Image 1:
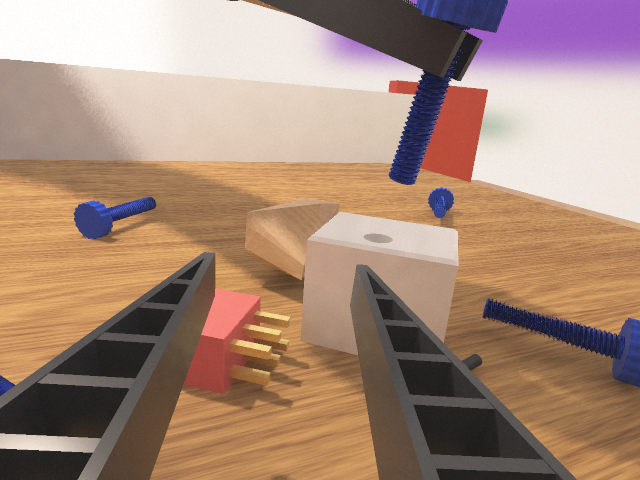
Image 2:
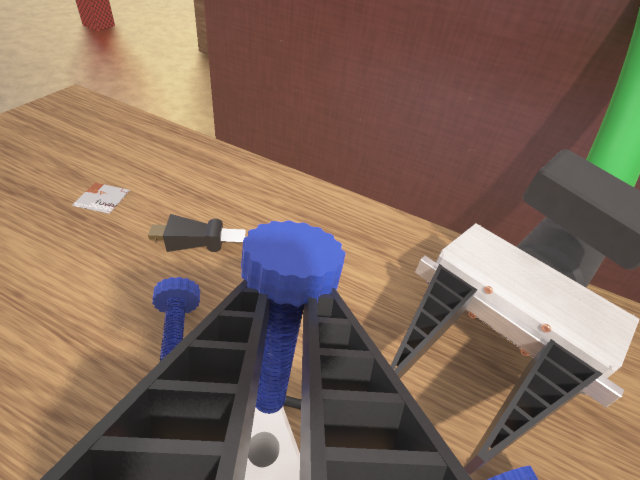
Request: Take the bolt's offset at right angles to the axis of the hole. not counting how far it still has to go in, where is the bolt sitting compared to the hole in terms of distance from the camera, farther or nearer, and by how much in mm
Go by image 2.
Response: farther, 8.4 mm
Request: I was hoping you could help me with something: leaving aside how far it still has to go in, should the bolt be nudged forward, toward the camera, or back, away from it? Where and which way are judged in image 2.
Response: forward
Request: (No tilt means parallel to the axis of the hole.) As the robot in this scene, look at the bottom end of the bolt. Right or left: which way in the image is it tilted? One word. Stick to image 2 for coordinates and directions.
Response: left
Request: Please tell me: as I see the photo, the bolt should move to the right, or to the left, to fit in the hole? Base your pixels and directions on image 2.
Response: To the left
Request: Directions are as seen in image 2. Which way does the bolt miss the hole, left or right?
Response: right
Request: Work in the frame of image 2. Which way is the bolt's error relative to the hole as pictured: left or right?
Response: Right
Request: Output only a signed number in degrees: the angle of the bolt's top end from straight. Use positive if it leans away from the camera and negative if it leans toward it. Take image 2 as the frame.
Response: 13.9
